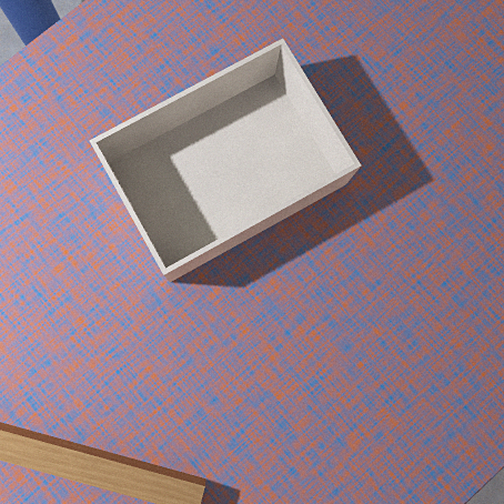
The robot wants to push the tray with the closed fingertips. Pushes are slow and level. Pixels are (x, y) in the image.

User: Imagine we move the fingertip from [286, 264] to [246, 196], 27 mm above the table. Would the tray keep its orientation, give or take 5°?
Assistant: Yes
